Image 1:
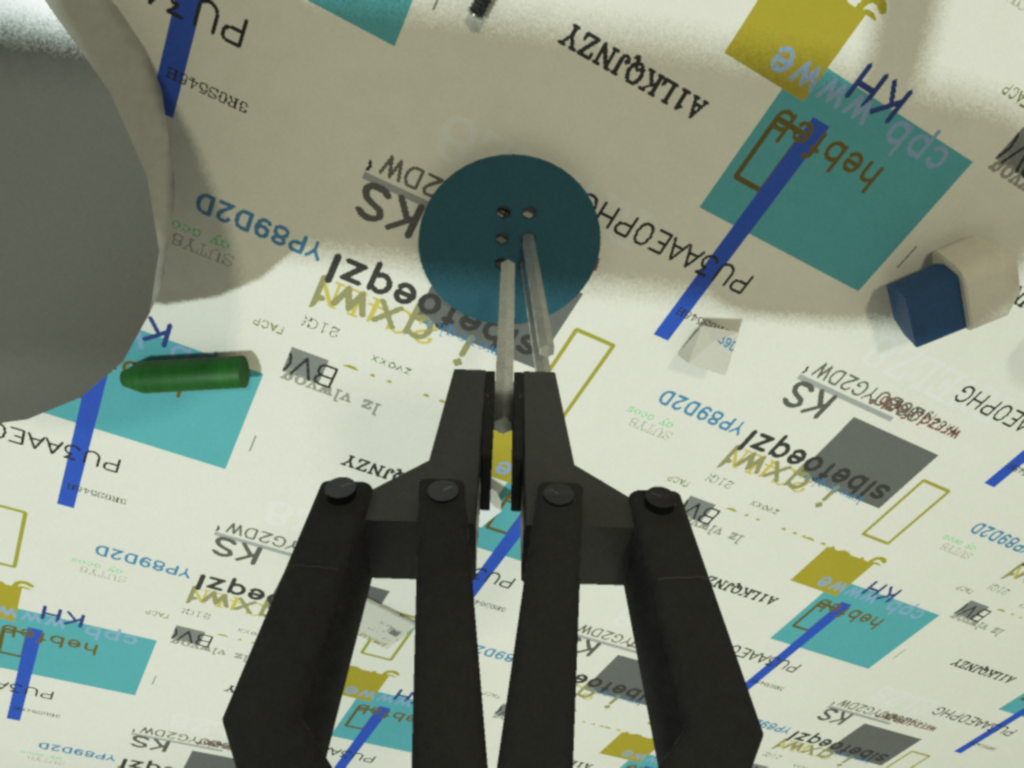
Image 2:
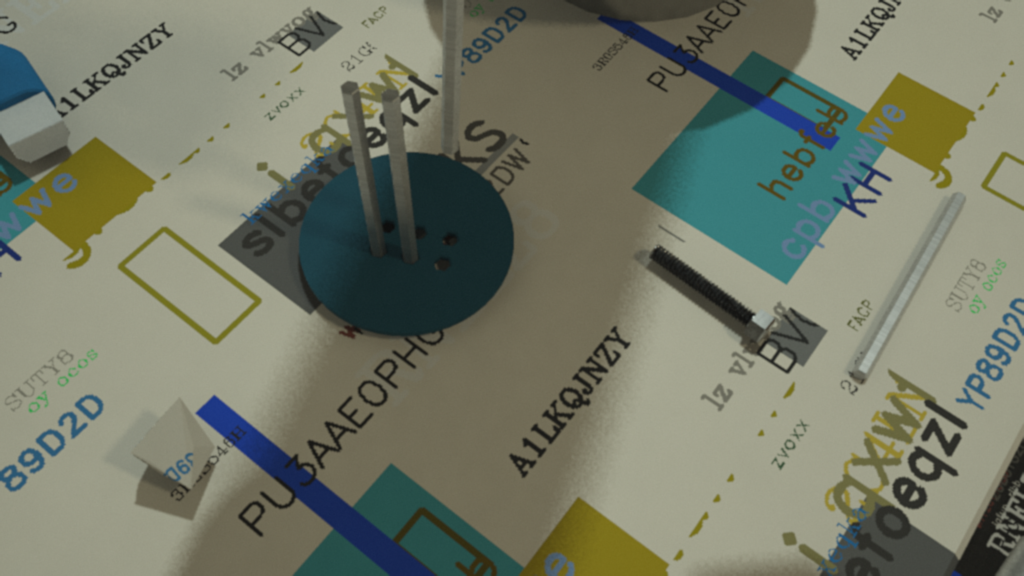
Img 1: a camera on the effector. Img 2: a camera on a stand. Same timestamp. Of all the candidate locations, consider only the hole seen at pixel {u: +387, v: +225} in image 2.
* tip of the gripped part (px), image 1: [507, 266]
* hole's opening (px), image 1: [501, 264]
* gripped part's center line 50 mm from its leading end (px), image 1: [504, 367]
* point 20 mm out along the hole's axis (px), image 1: [504, 294]
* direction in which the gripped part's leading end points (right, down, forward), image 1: [0.01, -0.55, 0.84]
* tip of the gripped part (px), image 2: [449, 149]
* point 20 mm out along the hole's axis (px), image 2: [380, 182]
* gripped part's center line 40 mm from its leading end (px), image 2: [453, 17]
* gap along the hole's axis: 38.7 mm
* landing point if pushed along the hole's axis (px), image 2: [453, 236]
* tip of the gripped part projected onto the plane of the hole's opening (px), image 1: [501, 210]
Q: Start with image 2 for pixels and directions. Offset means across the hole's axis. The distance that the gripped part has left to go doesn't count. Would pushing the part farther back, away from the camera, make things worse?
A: No
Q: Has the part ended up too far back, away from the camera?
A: No
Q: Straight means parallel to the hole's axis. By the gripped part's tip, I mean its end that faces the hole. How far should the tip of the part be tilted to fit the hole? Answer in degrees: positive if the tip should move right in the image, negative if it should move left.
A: +3°
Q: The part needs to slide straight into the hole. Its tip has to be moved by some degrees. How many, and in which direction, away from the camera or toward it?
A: 3 degrees, away from the camera.
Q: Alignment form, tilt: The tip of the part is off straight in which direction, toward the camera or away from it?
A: The tip is off straight by 3° toward the camera.
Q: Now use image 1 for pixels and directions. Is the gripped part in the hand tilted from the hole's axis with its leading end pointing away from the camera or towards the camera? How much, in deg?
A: away, 2°
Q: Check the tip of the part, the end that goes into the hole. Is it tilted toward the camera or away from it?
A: Away from it
